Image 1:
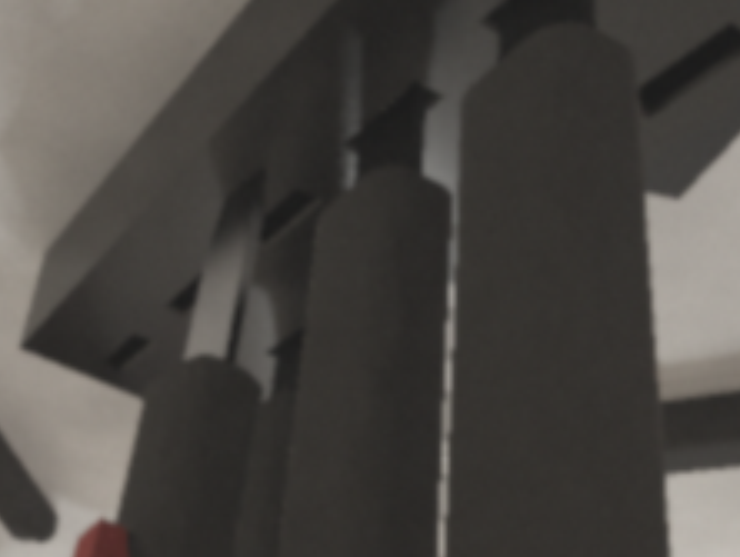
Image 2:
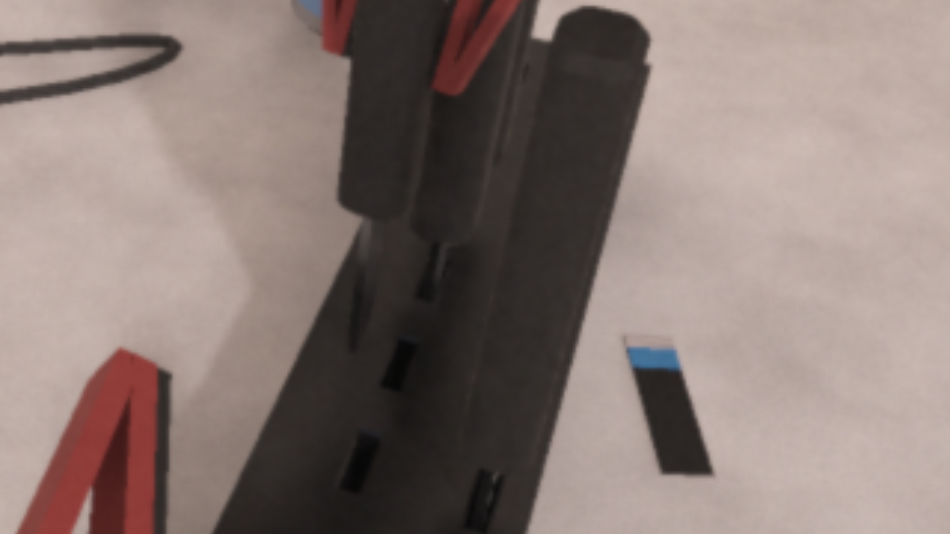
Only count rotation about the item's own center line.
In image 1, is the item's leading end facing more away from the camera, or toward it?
away
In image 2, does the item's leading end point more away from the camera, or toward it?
away
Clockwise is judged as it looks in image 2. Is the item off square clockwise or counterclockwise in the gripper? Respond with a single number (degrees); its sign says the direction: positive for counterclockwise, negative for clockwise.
9
